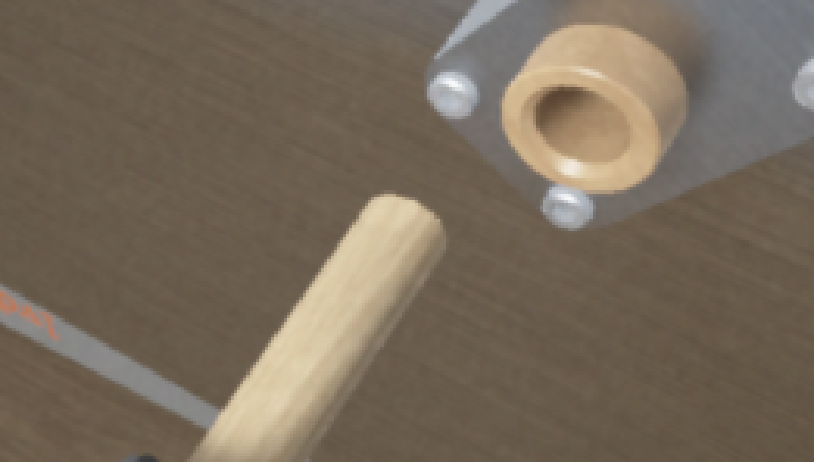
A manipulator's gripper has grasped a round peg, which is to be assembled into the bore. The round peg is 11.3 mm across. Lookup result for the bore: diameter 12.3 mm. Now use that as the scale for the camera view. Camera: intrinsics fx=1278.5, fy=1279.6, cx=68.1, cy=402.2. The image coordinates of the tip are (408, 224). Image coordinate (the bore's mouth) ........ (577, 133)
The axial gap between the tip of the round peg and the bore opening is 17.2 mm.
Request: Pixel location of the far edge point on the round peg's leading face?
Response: (396, 243)

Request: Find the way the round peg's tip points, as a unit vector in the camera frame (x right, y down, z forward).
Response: [0.57, -0.75, 0.35]

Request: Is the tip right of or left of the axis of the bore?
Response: left

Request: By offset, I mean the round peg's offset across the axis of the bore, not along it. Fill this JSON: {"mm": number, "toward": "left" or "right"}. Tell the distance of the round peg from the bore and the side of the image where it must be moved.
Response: {"mm": 10.7, "toward": "right"}

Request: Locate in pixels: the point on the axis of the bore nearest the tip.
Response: (512, 228)

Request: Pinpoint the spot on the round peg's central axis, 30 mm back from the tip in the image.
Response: (289, 399)

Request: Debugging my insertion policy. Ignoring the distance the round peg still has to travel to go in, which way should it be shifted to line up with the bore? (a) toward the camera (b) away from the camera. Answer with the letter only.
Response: a
